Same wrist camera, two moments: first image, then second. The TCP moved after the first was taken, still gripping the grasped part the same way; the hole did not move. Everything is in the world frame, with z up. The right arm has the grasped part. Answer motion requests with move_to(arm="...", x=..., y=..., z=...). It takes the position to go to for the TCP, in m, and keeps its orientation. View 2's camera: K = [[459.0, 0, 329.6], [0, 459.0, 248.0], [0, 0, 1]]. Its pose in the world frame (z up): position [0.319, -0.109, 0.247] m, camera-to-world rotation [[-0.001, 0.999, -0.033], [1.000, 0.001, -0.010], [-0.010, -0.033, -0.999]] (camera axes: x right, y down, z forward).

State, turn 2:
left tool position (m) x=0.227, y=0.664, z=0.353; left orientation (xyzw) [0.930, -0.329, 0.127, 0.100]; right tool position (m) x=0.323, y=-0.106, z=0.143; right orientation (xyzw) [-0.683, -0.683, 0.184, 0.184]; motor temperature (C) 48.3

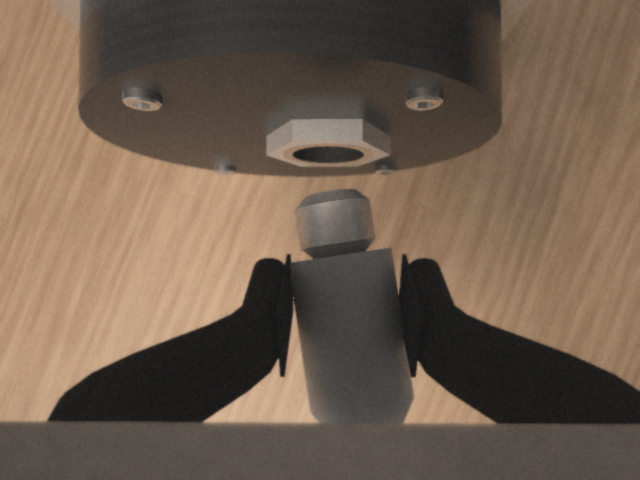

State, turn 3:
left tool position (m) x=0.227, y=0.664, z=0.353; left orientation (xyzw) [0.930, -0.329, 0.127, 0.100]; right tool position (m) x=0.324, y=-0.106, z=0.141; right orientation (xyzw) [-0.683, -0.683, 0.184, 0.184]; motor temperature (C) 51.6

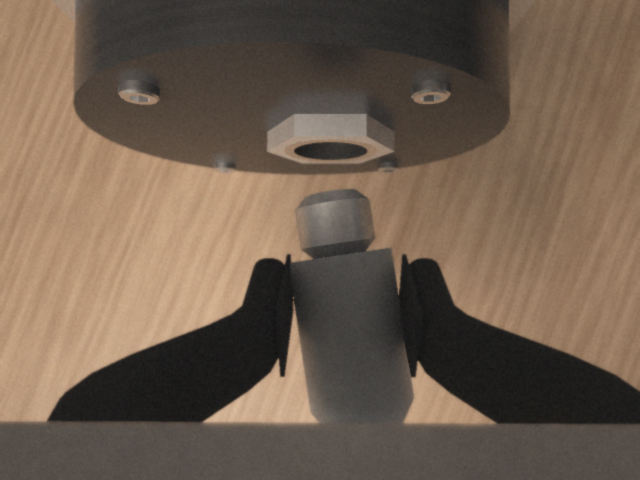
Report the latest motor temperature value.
51.6 C

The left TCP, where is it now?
x=0.227, y=0.664, z=0.353

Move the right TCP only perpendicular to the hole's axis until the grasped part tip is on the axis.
move_to(arm="right", x=0.324, y=-0.106, z=0.135)
